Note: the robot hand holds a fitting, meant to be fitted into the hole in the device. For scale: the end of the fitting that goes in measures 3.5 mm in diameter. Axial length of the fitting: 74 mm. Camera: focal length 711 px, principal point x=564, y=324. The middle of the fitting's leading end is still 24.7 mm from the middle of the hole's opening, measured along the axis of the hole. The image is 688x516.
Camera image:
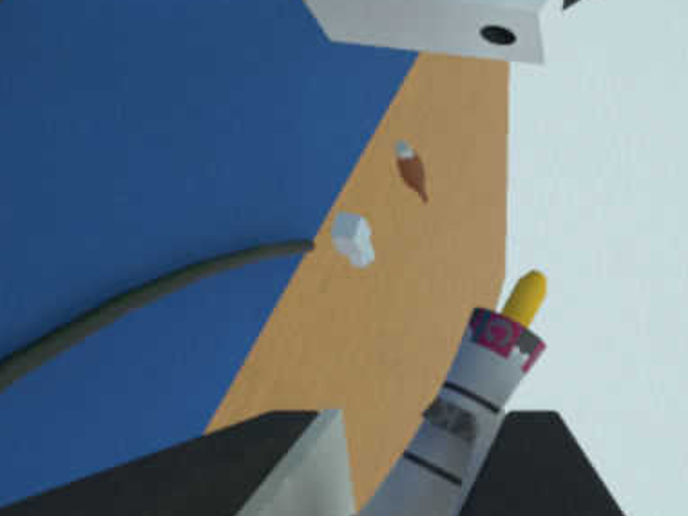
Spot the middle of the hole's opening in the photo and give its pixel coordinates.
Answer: x=498, y=35
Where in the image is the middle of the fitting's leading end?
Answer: x=539, y=274
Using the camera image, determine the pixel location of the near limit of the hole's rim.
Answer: x=498, y=25
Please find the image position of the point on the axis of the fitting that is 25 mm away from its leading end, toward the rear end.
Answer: x=427, y=479
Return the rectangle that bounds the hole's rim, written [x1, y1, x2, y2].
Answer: [479, 25, 516, 45]
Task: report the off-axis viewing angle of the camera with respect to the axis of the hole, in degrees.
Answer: 61 deg
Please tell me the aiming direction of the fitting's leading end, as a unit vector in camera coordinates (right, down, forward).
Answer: [0.45, -0.86, 0.26]
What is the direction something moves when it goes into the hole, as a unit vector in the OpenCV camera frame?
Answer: [0.14, -0.98, 0.14]
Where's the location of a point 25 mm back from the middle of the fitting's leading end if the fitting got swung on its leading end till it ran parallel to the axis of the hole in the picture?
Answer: x=505, y=502
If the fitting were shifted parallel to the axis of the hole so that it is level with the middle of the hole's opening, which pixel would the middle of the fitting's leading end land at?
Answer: x=570, y=68
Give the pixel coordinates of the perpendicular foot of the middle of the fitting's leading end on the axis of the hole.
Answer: x=461, y=253
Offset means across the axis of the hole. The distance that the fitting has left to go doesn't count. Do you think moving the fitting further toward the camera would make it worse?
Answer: No
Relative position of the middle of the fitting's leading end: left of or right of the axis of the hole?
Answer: Right
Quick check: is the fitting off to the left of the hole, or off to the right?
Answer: It's off to the right.
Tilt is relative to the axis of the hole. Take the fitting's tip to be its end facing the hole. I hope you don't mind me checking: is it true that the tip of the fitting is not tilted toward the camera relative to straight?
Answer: Yes
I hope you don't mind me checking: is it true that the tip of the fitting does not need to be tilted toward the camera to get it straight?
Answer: No
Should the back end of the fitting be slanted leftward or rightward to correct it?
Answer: It should be slanted rightward.
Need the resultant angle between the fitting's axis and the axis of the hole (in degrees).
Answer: 20 deg
